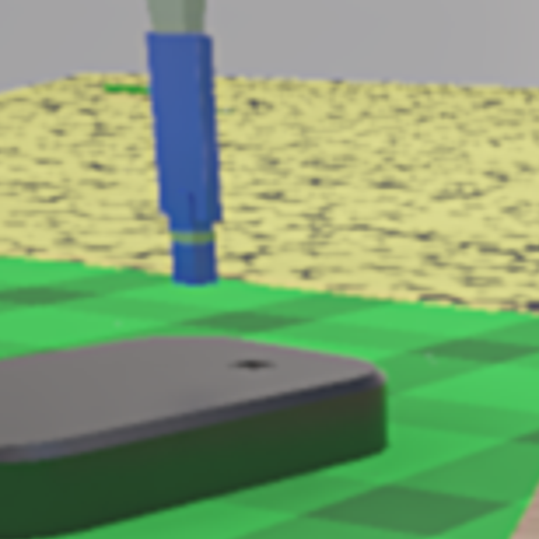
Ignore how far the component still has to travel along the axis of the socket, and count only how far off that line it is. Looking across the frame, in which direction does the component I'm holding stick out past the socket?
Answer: To the left.

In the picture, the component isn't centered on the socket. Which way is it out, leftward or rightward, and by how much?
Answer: Leftward, 5.9 mm

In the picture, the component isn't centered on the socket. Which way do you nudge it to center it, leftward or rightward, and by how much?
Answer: Rightward, 5.9 mm

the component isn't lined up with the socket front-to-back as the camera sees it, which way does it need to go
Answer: forward, toward the camera

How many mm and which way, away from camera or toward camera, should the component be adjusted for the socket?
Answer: 7.6 mm toward the camera.
